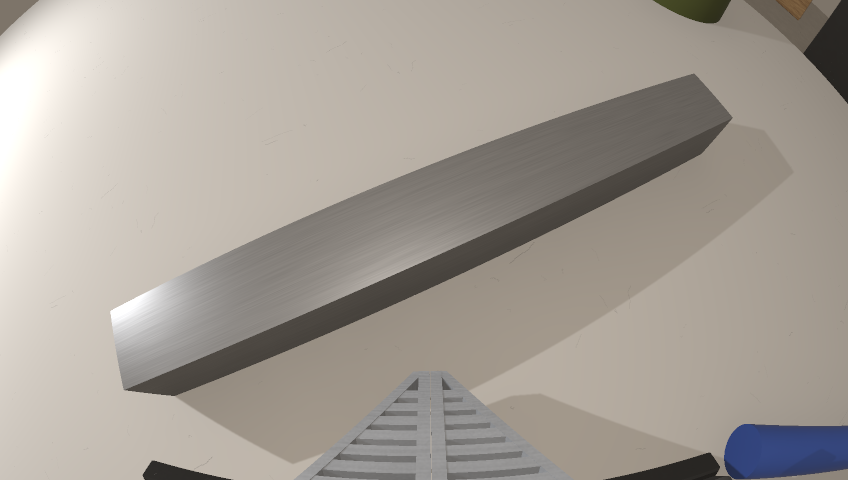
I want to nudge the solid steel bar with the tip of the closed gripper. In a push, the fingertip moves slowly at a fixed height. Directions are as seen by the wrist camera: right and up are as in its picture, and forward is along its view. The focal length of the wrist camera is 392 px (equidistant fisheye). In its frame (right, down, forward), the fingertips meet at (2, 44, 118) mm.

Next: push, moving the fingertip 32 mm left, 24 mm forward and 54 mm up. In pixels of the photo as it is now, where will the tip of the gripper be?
(342, 212)

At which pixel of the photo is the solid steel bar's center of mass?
(471, 211)

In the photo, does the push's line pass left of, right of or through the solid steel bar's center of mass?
Left of it

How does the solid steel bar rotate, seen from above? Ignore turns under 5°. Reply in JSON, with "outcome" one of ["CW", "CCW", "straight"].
{"outcome": "CW"}

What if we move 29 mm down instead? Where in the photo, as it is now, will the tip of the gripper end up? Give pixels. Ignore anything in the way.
(429, 459)

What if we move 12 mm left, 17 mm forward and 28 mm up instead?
(394, 286)
